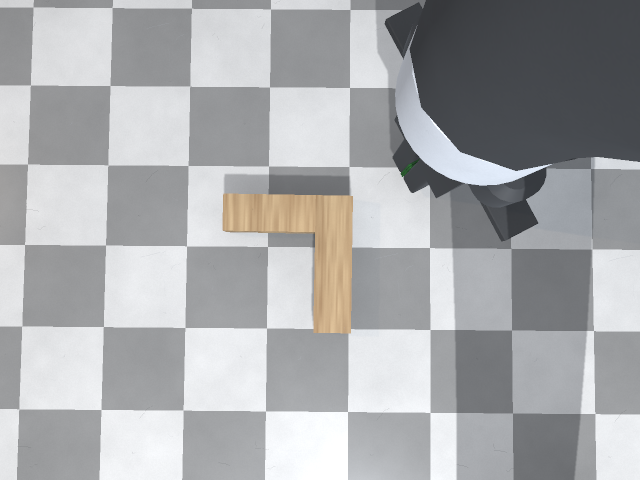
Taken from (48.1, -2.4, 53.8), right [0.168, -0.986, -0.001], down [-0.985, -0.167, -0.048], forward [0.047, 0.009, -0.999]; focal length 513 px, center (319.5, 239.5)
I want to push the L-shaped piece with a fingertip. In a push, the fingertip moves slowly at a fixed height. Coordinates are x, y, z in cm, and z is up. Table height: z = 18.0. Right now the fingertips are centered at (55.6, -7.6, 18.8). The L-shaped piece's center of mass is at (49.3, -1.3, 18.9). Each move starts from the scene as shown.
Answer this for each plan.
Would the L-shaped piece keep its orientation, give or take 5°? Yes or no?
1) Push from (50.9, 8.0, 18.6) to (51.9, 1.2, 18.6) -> No
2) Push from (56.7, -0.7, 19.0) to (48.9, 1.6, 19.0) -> No
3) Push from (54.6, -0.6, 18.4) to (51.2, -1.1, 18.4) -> Yes
